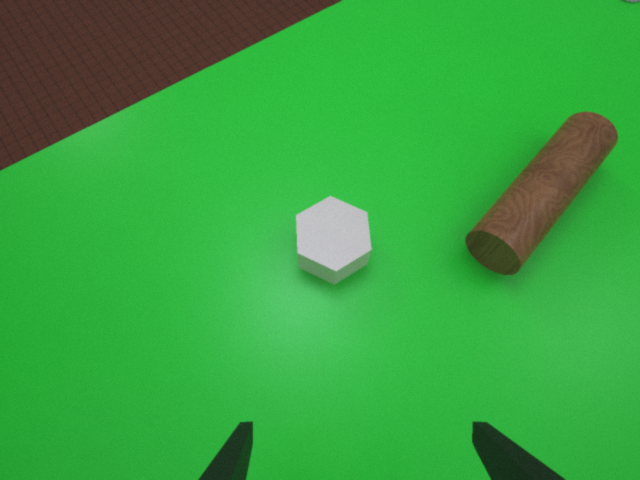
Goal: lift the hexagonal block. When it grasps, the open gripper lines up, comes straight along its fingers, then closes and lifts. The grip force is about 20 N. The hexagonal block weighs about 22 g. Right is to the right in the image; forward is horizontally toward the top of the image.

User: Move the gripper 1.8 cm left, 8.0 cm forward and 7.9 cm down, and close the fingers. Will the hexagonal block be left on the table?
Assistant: Yes.

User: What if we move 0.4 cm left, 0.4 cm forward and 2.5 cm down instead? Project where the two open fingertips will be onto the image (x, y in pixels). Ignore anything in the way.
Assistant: (249, 422) and (435, 421)

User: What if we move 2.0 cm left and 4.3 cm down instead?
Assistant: (213, 436) and (384, 436)

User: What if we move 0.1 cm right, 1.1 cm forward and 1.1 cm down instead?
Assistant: (263, 397) and (460, 397)

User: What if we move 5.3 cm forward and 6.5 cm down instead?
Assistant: (275, 317) and (412, 317)
